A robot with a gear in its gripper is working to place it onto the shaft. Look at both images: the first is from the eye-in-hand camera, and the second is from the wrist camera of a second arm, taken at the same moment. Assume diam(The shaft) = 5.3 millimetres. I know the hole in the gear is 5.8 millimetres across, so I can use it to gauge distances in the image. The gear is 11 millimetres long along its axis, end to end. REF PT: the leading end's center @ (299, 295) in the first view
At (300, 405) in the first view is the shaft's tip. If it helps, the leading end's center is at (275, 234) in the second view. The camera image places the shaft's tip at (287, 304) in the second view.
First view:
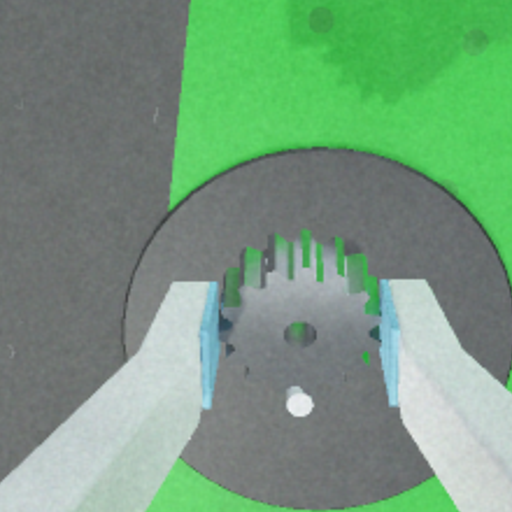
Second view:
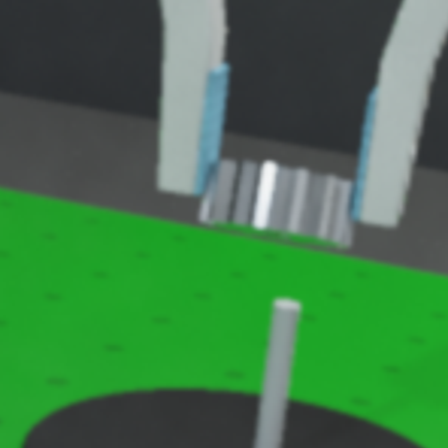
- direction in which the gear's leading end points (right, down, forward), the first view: [0.00, -0.59, 0.80]
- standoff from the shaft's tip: 21.9 mm
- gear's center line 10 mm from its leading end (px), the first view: (300, 330)
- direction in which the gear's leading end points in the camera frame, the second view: [-0.17, 0.99, -0.05]
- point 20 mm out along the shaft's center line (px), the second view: (299, 212)
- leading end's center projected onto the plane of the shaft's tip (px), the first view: (299, 255)
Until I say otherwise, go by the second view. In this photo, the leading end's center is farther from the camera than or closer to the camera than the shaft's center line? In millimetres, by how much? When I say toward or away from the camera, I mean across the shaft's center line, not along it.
closer, 33.0 mm
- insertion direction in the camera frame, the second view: [-0.14, 0.96, 0.23]
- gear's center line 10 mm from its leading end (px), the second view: (284, 182)
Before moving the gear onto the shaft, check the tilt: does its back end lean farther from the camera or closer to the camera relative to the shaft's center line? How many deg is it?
farther, 16°
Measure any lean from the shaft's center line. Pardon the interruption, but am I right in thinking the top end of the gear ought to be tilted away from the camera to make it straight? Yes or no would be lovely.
No
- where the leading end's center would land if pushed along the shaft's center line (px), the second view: (260, 345)
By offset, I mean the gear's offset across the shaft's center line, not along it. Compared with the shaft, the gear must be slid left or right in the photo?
Right
